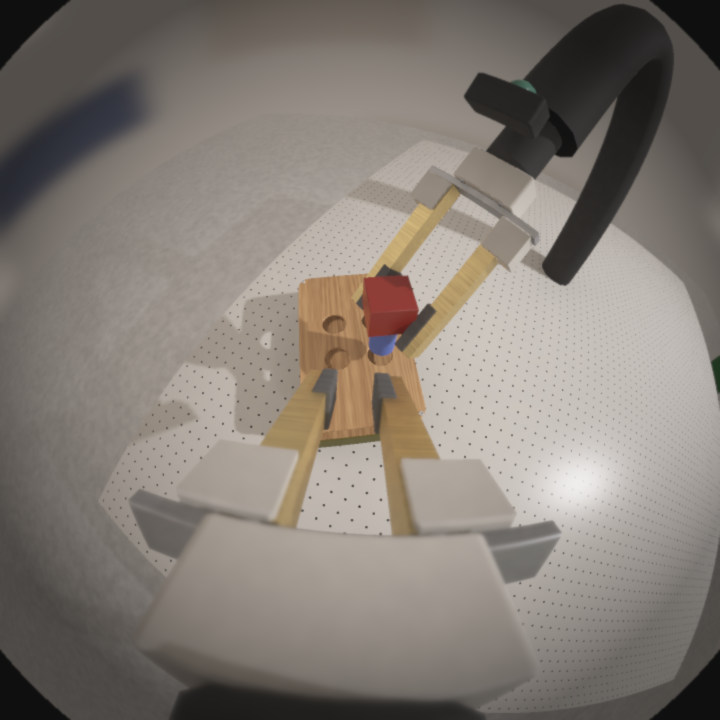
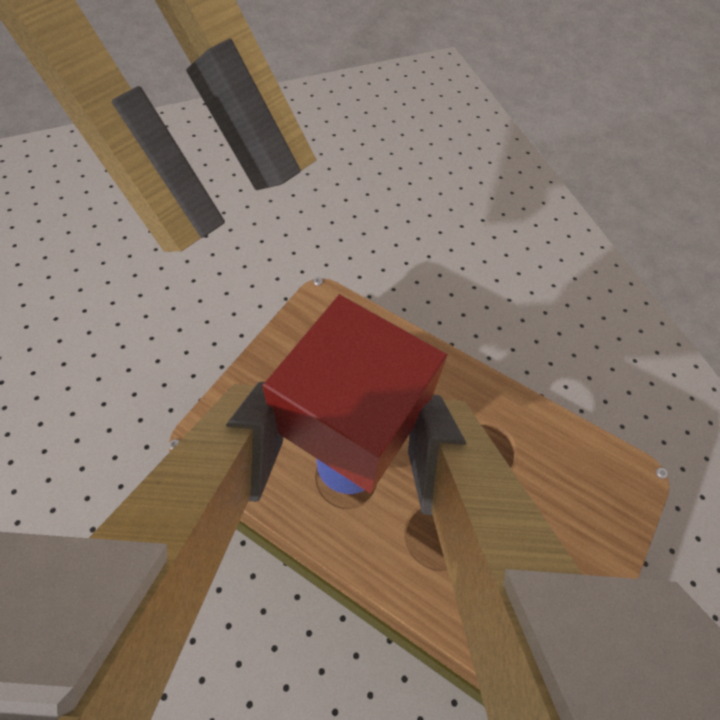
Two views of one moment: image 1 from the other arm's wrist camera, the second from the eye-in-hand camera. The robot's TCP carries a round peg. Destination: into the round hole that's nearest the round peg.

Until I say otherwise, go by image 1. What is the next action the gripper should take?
It's lined up and straight, so guide it straight in.
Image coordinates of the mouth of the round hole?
(379, 354)
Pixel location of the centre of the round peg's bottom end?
(381, 344)
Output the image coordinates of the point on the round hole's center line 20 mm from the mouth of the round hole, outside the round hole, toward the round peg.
(381, 343)
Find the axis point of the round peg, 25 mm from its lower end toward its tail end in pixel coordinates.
(384, 329)
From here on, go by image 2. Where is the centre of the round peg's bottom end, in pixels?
(349, 462)
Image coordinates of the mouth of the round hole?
(347, 476)
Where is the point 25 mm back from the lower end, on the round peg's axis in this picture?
(351, 436)
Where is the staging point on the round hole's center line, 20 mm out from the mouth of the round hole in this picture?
(349, 459)
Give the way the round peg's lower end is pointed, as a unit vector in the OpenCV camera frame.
[-0.04, 0.48, 0.87]
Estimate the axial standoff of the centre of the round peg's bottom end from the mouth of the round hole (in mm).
17 mm
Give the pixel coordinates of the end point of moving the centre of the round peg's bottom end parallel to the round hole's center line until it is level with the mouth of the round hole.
(347, 476)
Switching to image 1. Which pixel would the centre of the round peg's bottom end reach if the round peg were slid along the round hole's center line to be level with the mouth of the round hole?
(379, 354)
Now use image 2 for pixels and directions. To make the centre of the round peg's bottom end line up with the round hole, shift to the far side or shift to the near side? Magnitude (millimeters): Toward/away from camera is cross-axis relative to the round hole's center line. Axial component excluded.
0 mm
